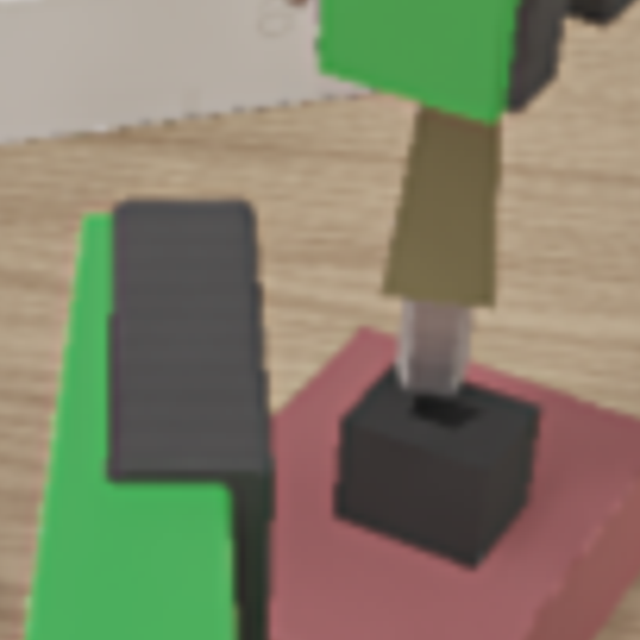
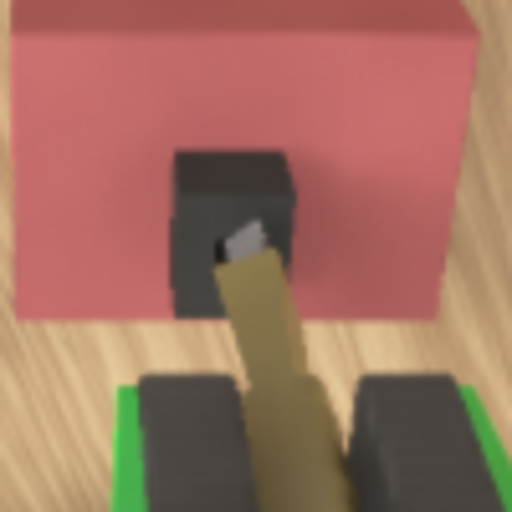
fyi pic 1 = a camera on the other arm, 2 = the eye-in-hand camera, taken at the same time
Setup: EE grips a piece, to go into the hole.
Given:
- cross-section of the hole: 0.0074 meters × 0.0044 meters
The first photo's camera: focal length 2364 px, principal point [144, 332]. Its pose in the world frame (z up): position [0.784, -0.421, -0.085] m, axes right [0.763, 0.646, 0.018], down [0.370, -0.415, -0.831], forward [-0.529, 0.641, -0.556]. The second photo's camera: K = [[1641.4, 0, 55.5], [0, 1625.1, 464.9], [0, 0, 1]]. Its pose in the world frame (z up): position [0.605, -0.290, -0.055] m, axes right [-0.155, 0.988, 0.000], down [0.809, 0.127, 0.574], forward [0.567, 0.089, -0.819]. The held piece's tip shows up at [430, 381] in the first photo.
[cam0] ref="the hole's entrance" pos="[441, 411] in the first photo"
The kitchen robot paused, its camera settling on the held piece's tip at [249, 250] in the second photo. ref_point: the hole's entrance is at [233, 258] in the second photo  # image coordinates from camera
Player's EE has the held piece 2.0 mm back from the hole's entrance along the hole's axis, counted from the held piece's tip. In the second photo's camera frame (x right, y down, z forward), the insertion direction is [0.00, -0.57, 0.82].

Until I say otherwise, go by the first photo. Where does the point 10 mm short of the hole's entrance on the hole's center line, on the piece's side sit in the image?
[450, 326]
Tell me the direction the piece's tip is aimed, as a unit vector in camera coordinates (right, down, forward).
[-0.02, 0.83, 0.56]
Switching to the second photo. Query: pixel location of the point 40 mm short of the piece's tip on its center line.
[291, 454]
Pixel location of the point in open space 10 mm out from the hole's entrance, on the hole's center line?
[242, 302]
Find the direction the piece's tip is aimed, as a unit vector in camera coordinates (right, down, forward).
[0.00, -0.57, 0.82]
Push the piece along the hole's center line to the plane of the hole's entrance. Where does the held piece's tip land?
[247, 242]
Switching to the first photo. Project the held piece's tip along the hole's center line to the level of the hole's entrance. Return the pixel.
[428, 398]
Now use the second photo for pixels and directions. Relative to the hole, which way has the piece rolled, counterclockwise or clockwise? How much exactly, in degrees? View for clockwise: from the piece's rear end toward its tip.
Counterclockwise, 21°
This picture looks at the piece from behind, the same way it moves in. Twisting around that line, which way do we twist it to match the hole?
Clockwise.
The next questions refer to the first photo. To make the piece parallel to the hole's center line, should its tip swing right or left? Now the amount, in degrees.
0°
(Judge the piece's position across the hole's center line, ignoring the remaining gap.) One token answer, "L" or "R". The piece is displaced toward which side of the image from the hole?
L
